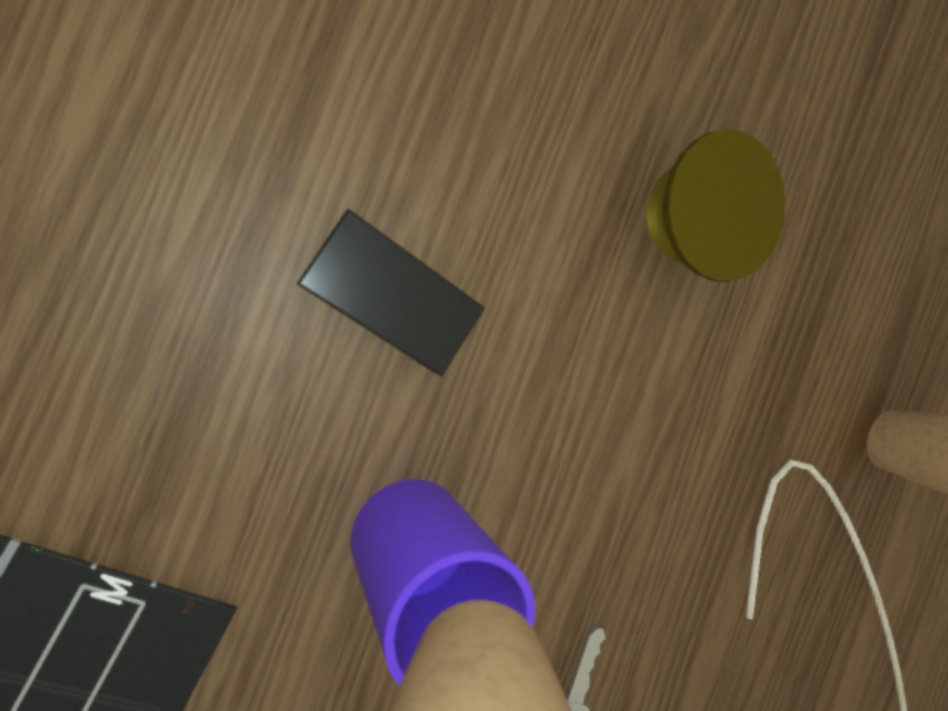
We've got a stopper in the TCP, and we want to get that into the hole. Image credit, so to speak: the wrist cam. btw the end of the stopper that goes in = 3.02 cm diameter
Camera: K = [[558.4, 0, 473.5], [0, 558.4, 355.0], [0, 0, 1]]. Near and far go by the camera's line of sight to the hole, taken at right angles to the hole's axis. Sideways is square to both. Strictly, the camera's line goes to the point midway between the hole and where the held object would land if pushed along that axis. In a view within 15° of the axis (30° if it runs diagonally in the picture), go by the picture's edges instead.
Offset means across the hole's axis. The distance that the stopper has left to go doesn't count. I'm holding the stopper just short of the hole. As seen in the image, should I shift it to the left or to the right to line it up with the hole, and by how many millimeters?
To the right, 0.8 mm

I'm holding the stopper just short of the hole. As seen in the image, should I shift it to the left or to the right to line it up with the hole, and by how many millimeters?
To the right, 0.8 mm

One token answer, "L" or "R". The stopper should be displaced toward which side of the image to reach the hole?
R

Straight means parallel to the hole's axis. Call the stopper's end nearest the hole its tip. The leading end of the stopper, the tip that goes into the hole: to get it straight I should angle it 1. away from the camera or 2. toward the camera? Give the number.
2

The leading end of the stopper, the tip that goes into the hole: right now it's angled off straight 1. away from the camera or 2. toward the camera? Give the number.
1

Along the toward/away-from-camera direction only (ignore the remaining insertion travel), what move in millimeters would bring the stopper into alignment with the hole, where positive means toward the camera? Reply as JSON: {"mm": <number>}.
{"mm": -1.4}

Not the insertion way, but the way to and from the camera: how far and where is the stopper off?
1.4 mm too close to the camera

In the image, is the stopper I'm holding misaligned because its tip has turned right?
Yes

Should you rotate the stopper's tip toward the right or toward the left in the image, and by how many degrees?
Toward the left, 15°

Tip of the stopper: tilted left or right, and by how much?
Right by 15°
